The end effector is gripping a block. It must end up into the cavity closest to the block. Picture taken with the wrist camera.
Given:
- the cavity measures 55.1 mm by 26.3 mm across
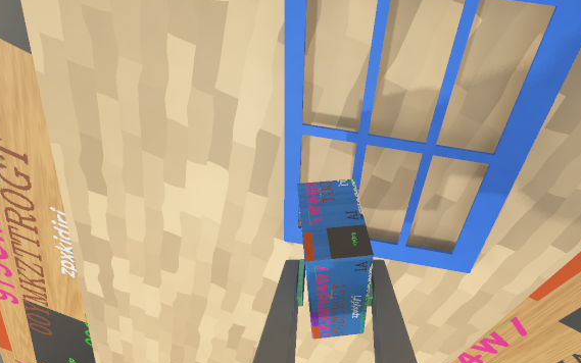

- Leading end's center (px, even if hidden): [326, 226]
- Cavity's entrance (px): [324, 189]
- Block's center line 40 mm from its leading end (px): [338, 301]
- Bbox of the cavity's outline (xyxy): [298, 134, 356, 235]
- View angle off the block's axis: 45°
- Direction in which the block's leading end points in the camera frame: [-0.13, -0.77, 0.63]
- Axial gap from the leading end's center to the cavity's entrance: 33.4 mm
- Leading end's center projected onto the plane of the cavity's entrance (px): [337, 188]
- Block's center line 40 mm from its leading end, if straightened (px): [308, 291]

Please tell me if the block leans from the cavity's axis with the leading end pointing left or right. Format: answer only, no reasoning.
Left

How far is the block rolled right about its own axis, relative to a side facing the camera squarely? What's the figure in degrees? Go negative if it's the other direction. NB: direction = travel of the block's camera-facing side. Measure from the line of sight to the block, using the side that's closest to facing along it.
6

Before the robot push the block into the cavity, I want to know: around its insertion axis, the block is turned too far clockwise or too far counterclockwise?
Too far counterclockwise

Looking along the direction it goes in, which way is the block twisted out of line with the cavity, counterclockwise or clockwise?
It's twisted 5° counterclockwise out of line.

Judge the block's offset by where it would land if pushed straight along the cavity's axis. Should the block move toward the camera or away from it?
away

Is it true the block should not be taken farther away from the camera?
No

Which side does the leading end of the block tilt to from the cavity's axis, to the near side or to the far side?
Near side

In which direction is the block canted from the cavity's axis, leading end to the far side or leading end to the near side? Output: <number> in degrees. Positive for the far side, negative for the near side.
-4

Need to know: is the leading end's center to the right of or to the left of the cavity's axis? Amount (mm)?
Right, 6.1 mm

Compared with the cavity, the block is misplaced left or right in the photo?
Right
